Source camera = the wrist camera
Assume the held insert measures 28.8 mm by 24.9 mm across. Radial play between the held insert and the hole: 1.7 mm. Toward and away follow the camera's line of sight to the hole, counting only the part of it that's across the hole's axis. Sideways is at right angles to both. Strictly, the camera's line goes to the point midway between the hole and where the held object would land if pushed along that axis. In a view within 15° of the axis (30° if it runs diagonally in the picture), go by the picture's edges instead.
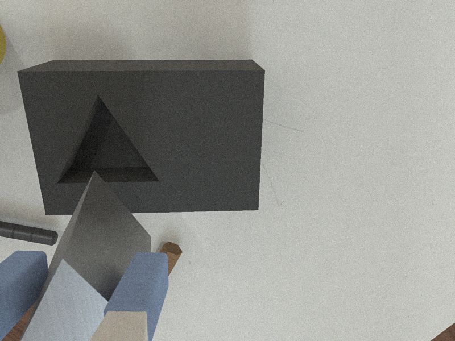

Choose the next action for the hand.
Tilt the held insert's tail end 6.2° left, pivoting on its leading end. Move the held insert 8.7 mm left and 12.3 mm to the near side. Then slide it straight in.
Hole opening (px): x=105, y=154
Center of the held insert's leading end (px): x=102, y=218
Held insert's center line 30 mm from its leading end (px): x=84, y=288
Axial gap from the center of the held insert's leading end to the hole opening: 16.0 mm
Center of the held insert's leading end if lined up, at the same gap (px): x=92, y=173
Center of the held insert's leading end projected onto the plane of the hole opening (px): x=113, y=195
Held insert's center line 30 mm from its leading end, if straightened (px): x=71, y=282
